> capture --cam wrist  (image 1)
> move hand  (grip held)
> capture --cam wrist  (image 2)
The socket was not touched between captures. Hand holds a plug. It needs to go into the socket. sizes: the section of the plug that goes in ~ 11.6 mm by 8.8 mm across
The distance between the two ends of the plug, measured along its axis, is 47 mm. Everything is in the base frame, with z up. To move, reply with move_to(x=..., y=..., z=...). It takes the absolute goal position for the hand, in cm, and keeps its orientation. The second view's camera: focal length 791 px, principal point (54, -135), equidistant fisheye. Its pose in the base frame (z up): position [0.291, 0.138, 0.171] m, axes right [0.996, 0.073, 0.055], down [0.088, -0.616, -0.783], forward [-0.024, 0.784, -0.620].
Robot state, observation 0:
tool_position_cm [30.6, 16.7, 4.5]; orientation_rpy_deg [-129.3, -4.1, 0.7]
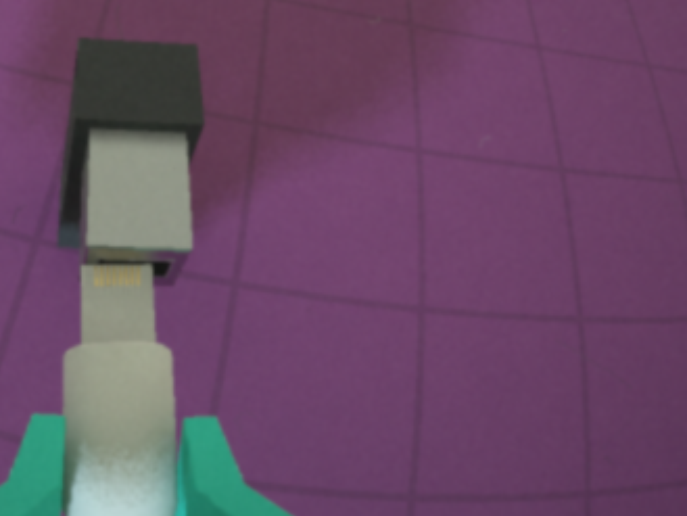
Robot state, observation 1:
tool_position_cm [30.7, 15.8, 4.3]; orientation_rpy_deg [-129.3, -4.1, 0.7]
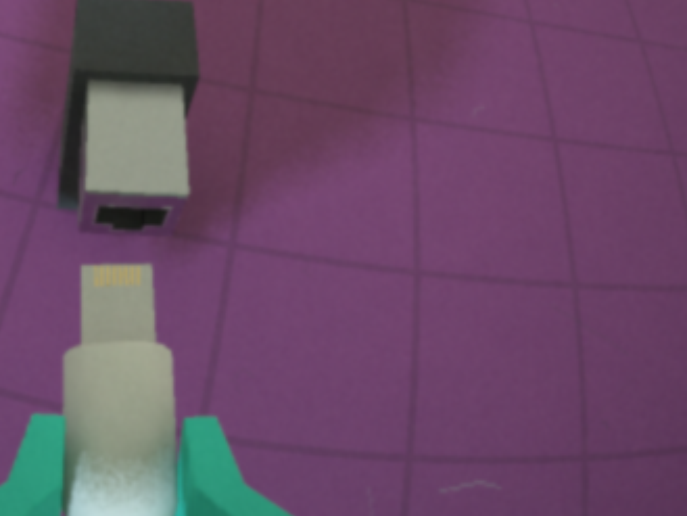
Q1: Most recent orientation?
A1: [-129.3, -4.1, 0.7]
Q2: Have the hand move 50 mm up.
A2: move_to(x=30.7, y=15.8, z=9.3)
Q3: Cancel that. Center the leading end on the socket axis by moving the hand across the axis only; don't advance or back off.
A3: move_to(x=30.9, y=15.8, z=4.6)
